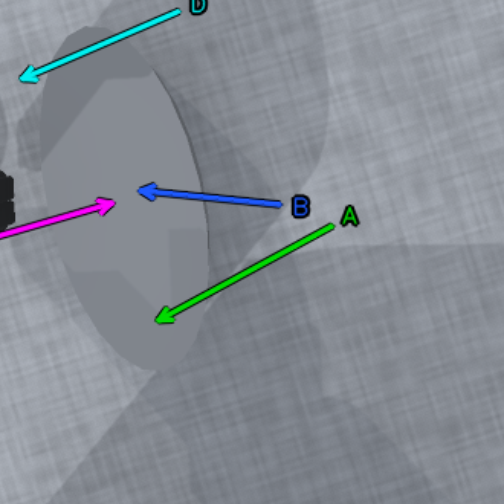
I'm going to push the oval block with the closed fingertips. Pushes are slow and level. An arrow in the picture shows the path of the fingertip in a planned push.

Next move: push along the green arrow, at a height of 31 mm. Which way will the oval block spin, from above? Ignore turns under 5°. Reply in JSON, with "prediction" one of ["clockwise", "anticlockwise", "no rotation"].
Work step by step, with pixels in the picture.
The push goes from (331, 226) to (158, 320).
In the picture, it goes mostly left.
The center of mass is at (131, 193). Projected to the push's height, it's at (126, 196).
The push's line passes below the center of mass.
Pushing left, below the center of mass, turns it clockwise.
Answer: {"prediction": "clockwise"}
